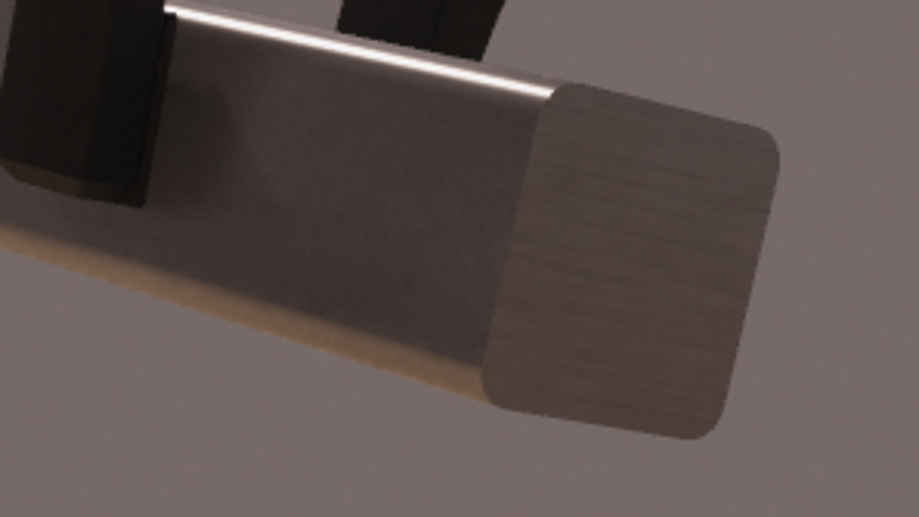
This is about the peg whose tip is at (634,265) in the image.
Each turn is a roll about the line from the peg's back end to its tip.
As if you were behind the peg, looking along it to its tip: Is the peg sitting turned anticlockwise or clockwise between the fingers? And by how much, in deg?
Anticlockwise, 3°
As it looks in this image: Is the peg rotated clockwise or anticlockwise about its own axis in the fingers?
Clockwise
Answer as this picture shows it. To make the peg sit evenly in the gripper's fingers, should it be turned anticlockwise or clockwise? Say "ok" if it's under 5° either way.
ok
